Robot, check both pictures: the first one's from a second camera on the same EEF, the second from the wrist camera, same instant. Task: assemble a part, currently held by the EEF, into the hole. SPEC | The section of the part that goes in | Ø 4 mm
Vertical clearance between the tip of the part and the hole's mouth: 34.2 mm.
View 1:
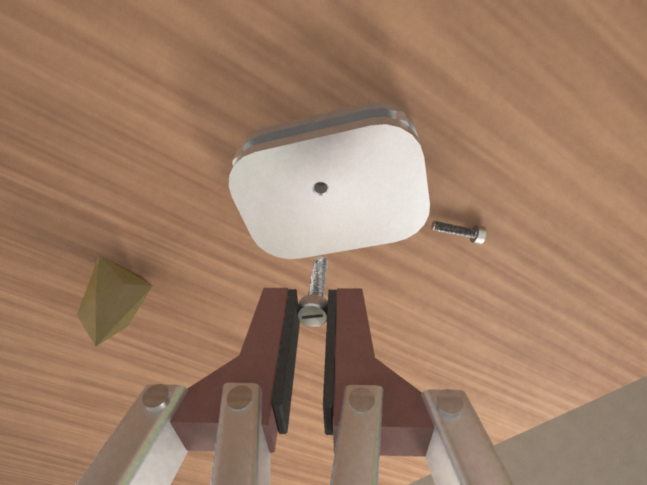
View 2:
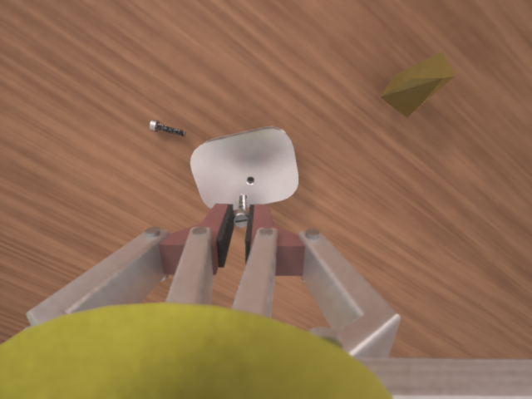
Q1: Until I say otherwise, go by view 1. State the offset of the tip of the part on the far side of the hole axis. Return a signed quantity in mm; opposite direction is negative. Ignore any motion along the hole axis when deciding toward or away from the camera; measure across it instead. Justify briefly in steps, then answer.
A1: View 1: tip at (321, 261), hole at (320, 188)
View 2: tip at (243, 196), hole at (250, 180)
Let g be the gap along the axis, d the offset away from view 1's camera, and s the offset to the right in view 1
s ≈ 2.0 mm
In view 1 it looks 20.3 mm out along the axis: 0.54 g + 0.84 d - 0.01 s = 20.3
In view 2 it looks 9.0 mm out along the axis: 0.32 g - 0.95 d + 0.07 s = 9.0
Solving: g = 34.2 mm, d = 2.2 mm
Answer: +2.2
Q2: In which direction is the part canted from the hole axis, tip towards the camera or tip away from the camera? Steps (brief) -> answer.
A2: Tip at (321, 261)
20 mm back along its center line: (313, 311)
If it were straight, that would be at (317, 317)
The difference has a component of 5.8 px towards the camera
At about 2.66 px/mm, that's 5.8 / 2.66 = 2.2 mm
Its rear end leans asin(2.2 / 20) = 6° that way, so its tip points away from the camera
Answer: Away
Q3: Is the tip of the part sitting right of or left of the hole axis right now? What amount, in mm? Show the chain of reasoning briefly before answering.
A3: Tip at (321, 261), hole at (320, 188)
Gap along the axis ≈ 34.2 mm
Pushed straight in, it lands at (325, 194)
Its miss has a component of 5.8 px right
Scale that way ≈ 2.9 px/mm
Offset = 5.8 / 2.9 = 2.0 mm
Answer: 2.0 mm right
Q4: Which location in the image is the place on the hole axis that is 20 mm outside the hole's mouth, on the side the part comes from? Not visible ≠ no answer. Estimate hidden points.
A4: (317, 224)
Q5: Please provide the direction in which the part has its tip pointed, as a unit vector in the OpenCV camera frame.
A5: [0.08, -0.56, 0.83]
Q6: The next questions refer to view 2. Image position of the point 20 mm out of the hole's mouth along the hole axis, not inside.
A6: (248, 191)
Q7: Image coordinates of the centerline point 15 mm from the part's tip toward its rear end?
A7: (242, 212)
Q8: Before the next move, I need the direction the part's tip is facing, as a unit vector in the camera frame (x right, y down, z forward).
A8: [-0.04, -0.49, 0.87]
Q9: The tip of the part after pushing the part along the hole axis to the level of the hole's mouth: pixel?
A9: (247, 177)
